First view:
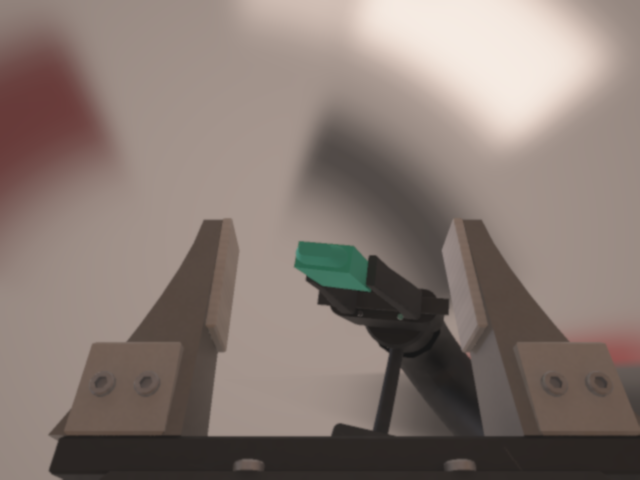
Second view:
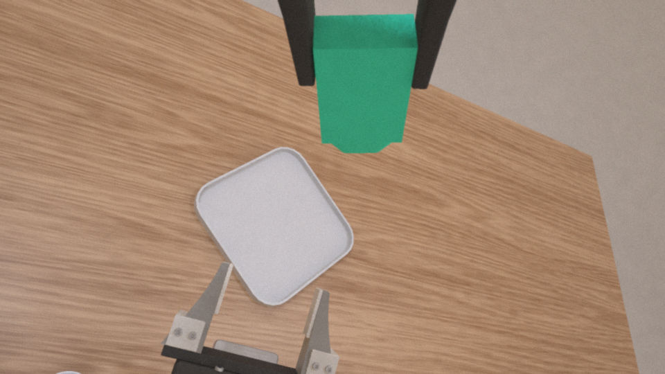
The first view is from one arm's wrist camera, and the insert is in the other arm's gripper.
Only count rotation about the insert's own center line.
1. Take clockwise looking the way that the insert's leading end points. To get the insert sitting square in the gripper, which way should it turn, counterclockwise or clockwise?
clockwise

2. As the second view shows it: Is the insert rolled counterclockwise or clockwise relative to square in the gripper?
counterclockwise

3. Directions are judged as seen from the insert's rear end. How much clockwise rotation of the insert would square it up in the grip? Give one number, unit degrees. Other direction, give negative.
+3
